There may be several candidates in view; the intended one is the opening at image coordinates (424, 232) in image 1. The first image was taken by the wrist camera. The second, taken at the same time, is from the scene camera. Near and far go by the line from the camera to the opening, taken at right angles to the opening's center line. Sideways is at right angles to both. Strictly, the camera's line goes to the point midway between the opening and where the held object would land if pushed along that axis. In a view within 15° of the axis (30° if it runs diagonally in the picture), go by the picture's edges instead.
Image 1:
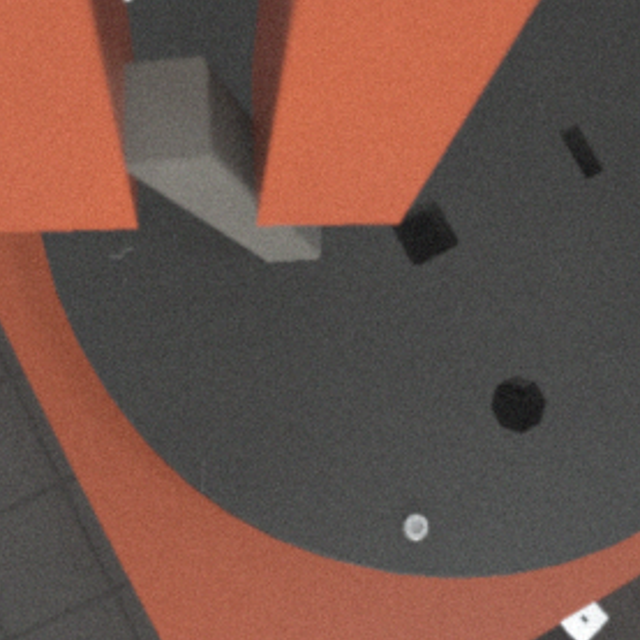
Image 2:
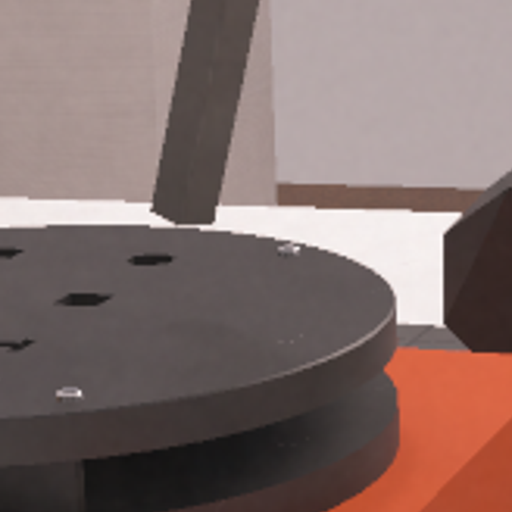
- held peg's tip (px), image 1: (291, 231)
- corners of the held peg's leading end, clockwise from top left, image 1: (262, 204), (319, 201), (321, 258), (264, 262)
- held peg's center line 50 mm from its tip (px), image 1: (222, 168)
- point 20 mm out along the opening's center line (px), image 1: (449, 197)
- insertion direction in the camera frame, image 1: [-0.02, 0.17, 0.99]
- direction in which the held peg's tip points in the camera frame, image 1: [0.20, 0.05, 0.98]
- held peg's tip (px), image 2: (182, 217)
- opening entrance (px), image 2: (83, 299)
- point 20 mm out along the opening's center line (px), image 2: (77, 188)
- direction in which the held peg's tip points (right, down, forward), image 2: [-0.15, 0.92, 0.37]
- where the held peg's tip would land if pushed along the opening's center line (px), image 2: (186, 315)
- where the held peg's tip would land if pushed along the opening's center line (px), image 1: (283, 258)

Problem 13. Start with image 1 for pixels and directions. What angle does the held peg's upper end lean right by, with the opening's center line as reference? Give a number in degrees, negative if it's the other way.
-8

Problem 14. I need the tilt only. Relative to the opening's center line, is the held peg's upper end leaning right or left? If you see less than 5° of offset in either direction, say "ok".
left

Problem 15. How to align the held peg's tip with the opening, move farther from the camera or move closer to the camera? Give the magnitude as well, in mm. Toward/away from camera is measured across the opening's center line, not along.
farther, 14.7 mm

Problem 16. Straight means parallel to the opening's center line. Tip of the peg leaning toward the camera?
No

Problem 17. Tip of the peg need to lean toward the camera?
Yes

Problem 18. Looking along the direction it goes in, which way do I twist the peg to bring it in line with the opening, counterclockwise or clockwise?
Twist it 26° counterclockwise.
